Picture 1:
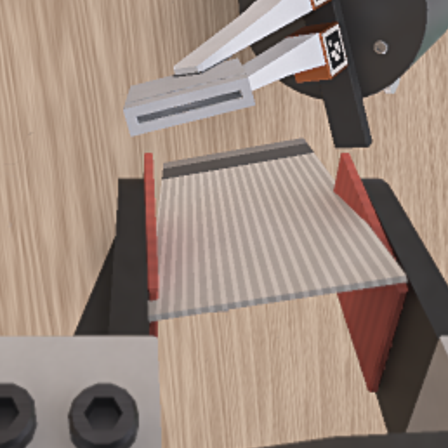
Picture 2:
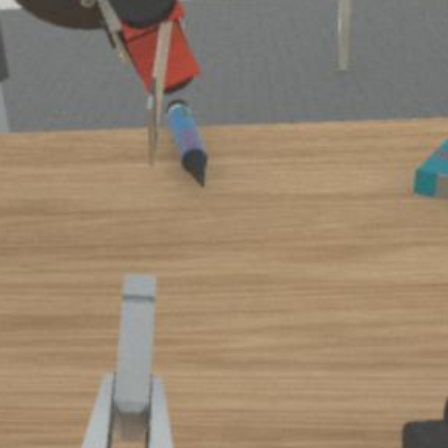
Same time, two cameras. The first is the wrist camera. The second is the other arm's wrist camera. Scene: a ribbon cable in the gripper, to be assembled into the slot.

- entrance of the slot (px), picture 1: [188, 107]
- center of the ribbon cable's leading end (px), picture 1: [233, 153]
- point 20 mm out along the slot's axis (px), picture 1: [190, 129]
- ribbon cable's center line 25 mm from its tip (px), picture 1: [245, 196]
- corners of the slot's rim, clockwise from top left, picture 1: [136, 117], [240, 90], [241, 97], [138, 123]
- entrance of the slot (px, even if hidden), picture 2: [138, 301]
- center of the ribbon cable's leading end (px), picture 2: [150, 138]
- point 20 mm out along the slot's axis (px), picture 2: [143, 228]
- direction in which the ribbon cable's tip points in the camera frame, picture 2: [-0.10, 0.86, -0.51]
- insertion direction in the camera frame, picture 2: [-0.05, 0.86, -0.51]
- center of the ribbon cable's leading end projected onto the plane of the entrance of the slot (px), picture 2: [139, 289]
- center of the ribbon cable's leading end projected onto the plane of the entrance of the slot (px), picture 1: [218, 99]

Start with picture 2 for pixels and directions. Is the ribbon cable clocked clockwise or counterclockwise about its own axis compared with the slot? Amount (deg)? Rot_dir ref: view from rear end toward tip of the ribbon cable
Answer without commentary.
4 degrees clockwise

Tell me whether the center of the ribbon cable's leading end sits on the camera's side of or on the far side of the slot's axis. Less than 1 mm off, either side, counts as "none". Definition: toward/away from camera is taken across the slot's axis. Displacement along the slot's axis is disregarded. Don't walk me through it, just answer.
camera's side

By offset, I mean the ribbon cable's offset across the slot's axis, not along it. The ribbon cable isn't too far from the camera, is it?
No, it isn't.

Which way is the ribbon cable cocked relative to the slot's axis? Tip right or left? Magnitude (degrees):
3 degrees left

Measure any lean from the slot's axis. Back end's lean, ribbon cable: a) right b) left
a

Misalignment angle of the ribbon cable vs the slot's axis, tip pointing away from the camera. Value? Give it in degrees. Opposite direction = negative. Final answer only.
0

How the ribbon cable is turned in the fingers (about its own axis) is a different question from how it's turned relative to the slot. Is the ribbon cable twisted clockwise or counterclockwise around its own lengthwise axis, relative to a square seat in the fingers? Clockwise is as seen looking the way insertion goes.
counterclockwise

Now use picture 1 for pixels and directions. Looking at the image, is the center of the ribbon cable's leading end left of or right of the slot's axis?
right

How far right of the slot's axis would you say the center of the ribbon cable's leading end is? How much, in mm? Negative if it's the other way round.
7.1
